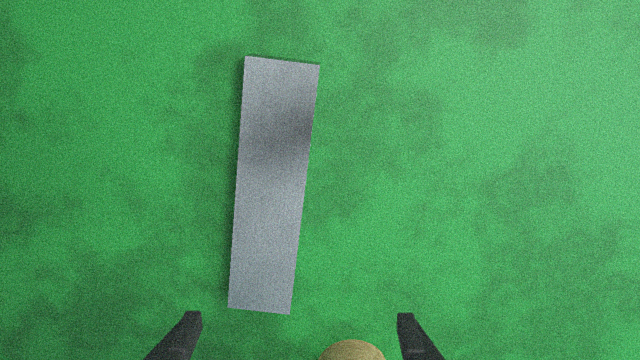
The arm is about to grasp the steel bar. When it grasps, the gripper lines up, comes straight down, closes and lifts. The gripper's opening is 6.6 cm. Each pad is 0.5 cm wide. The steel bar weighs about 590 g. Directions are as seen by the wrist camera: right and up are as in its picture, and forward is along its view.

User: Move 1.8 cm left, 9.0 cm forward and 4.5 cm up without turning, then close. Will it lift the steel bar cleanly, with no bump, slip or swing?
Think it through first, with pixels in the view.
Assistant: Open fingertips: [211, 184] and [335, 185]
Their height above the table: 0.5 cm
Way in: clear.
The fingers overlap it by 1.1 cm from their tips.
Width at the pads: 3.5 cm
Once gripped, the pads press on it about 5° from head-on.
Weight: about 590 g
Center of mass: [271, 191], 0.3 cm horizontally from the middle of where it's gripped
The pads can hold that.
Answer: Yes
